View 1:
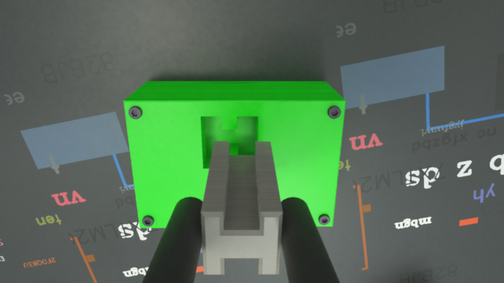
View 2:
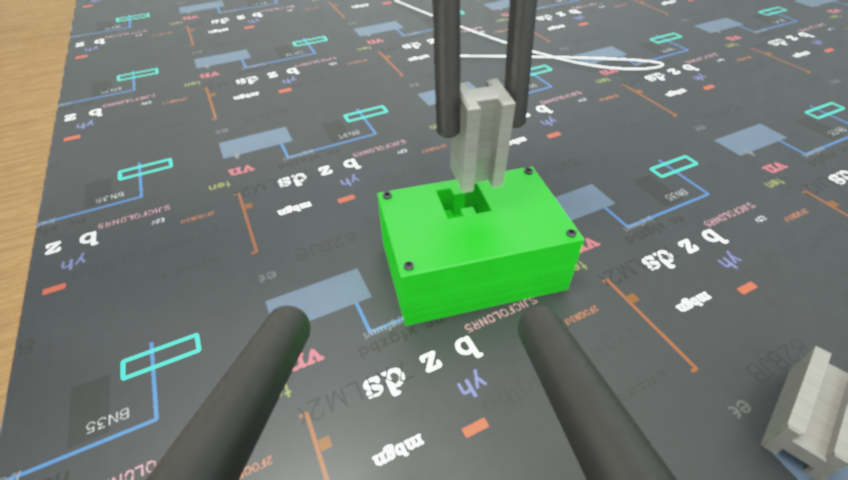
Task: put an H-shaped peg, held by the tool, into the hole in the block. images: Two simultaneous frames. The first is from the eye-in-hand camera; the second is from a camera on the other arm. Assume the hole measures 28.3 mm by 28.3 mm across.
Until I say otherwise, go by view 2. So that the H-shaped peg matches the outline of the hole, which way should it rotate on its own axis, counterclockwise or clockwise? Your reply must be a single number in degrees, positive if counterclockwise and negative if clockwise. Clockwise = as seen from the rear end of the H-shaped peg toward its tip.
1

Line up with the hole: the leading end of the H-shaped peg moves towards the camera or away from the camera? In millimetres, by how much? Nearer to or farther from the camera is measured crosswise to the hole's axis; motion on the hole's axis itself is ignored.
0.9 mm away

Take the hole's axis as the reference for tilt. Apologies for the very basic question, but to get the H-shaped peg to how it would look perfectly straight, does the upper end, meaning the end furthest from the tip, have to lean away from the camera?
Yes

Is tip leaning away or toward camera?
away

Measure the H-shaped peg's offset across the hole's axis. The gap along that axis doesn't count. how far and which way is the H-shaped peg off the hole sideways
6.9 mm right

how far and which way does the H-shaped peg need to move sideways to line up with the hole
6.9 mm left

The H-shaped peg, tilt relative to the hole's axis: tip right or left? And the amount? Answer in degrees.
1° left
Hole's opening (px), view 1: x=229, y=143
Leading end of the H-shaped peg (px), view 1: x=242, y=165
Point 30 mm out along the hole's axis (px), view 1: x=227, y=169
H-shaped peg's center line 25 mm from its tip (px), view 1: x=242, y=194
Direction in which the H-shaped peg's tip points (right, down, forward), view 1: [-0.02, -0.40, 0.92]
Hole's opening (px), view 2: x=463, y=200
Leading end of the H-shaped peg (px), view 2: x=476, y=177
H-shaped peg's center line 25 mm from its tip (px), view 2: x=479, y=142
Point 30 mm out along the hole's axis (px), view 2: x=465, y=161
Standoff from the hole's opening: 19.0 mm
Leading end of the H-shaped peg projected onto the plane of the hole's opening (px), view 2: x=474, y=202
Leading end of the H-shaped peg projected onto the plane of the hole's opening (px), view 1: x=242, y=149
